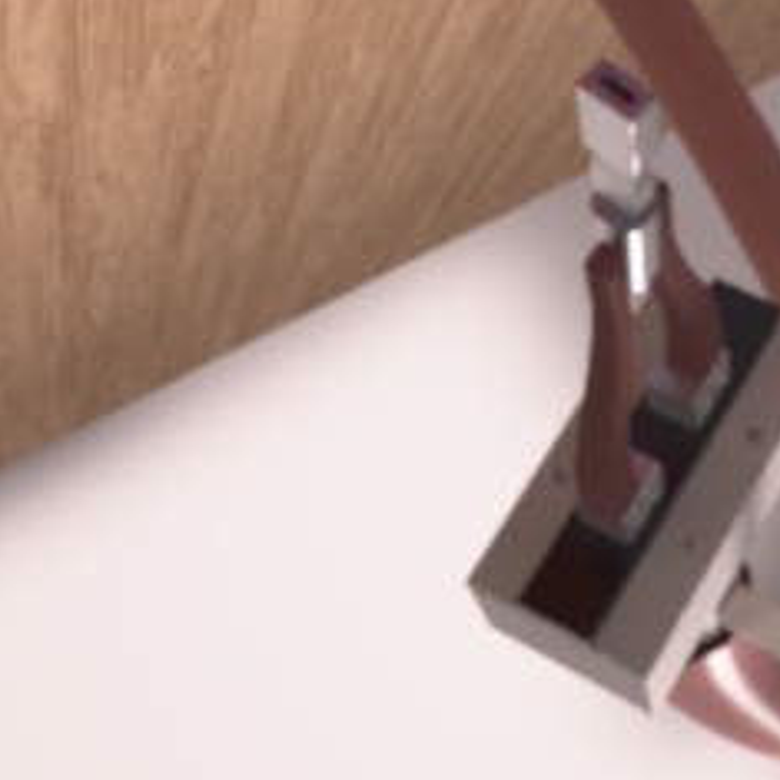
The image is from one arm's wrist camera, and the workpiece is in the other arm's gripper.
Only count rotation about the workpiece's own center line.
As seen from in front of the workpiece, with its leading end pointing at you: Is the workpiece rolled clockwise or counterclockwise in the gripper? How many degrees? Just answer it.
10° clockwise

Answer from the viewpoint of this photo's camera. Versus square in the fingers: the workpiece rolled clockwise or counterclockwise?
Clockwise

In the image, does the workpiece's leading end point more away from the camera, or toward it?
Toward
